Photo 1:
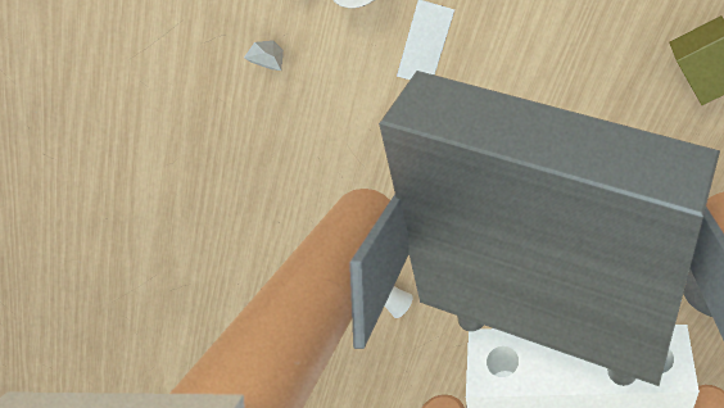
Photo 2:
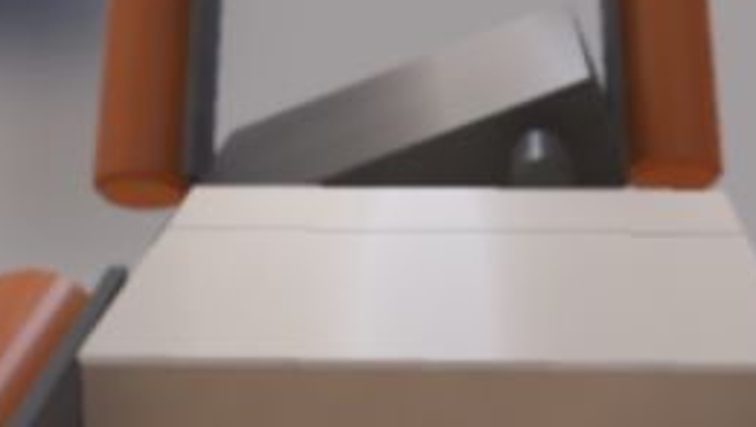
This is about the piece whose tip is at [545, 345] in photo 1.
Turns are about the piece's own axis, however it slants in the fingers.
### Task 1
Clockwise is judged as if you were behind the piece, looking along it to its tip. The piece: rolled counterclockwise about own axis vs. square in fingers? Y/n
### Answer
No
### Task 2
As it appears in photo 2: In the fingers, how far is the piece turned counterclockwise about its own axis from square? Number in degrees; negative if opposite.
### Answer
+19.7
